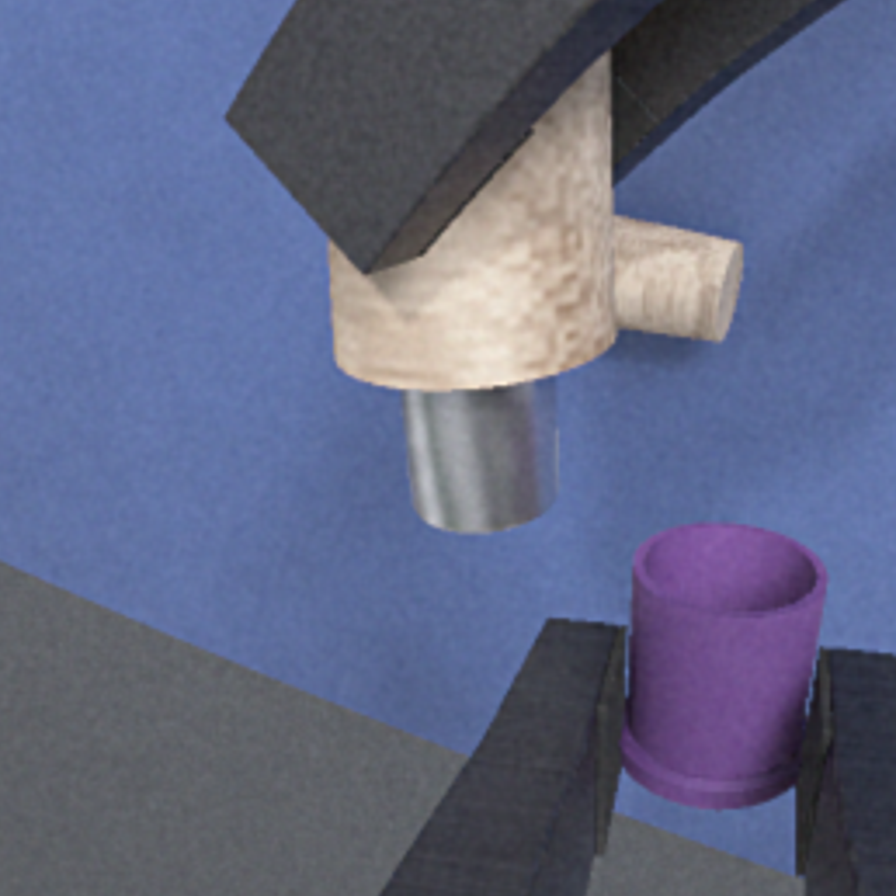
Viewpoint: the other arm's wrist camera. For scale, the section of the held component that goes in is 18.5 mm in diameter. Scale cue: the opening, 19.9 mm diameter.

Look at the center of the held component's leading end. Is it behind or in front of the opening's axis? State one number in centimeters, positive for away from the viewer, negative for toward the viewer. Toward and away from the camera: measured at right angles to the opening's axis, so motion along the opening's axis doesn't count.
1.3
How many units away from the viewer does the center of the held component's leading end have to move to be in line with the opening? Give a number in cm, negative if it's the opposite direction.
-1.3
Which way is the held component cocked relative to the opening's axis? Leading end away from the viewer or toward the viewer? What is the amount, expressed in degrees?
Away, 3 deg
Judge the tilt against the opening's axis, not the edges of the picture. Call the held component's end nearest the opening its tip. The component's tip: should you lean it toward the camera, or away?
toward
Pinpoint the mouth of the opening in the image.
[731, 566]
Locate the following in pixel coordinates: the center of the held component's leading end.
[486, 497]
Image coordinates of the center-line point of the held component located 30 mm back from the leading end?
[471, 261]
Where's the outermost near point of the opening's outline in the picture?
[739, 611]
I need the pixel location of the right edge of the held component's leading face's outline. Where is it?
[556, 495]
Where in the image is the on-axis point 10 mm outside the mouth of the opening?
[740, 487]
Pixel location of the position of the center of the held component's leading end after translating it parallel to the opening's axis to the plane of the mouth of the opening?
[486, 509]
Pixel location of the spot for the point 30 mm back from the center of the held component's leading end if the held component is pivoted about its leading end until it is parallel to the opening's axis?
[486, 257]
